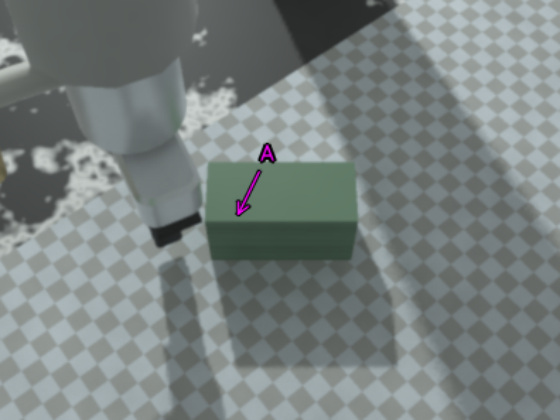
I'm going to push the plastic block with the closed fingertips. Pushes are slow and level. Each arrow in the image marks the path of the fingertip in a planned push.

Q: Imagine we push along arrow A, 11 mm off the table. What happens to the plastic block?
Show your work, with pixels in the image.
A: The push goes from (259, 171) to (238, 213).
In the image, it goes mostly down.
The center of mass is at (281, 212). Projected to the push's height, it's at (281, 223).
The push's line passes left of the center of mass.
Pushing down, left of the center of mass, turns it counterclockwise.
Answer: It slides, and turns counterclockwise by about 30° (seen from above).
